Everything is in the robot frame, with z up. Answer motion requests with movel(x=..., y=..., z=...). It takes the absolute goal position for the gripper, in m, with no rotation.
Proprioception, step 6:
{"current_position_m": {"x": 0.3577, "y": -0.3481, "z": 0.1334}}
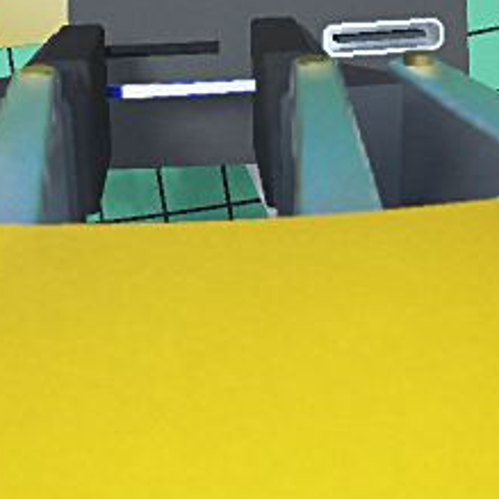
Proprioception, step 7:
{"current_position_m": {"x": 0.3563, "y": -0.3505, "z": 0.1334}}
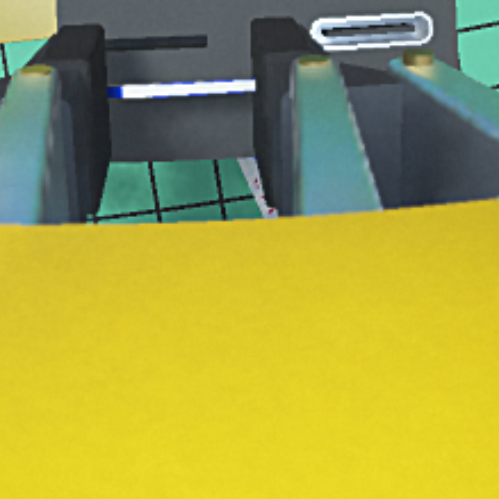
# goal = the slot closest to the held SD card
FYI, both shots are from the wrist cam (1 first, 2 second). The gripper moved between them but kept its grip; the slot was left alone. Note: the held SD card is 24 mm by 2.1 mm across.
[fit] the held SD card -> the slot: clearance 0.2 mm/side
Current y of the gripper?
-0.3505
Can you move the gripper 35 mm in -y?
movel(x=0.3563, y=-0.3855, z=0.1334)
